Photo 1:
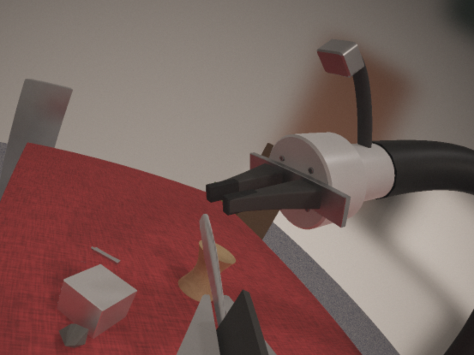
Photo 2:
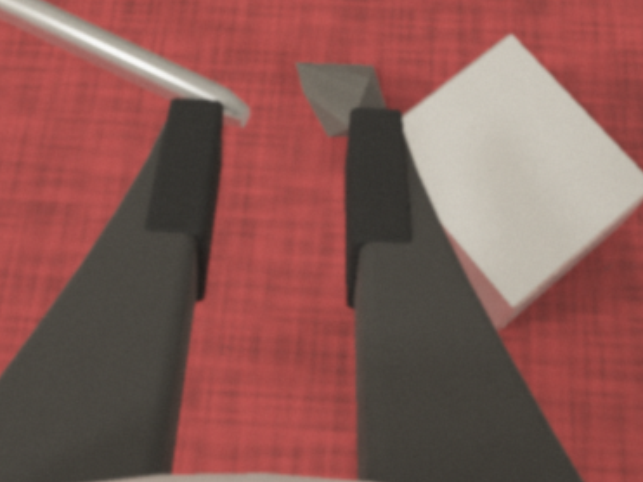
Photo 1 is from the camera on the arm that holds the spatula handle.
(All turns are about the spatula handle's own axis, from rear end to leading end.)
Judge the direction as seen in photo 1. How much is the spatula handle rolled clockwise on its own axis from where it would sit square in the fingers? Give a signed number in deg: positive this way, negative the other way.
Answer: 22.8
